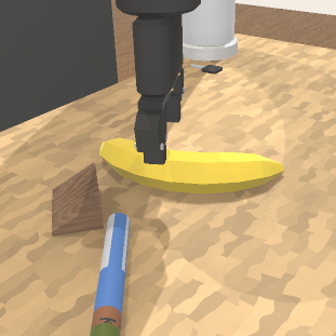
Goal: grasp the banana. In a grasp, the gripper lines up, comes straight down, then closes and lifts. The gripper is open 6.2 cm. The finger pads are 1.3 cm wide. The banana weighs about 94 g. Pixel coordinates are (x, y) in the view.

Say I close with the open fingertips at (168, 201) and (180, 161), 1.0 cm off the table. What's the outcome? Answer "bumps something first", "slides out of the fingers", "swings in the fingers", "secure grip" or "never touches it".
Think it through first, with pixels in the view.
Way in: clear.
The fingers overlap it by 1.9 cm from their tips.
Width at the pads: 3.4 cm
Once gripped, the pads press on it about 5° from head-on.
Weight: about 94 g
Center of mass: (177, 166), 1.0 cm horizontally from the middle of where it's gripped
The pads can hold that.
Answer: secure grip
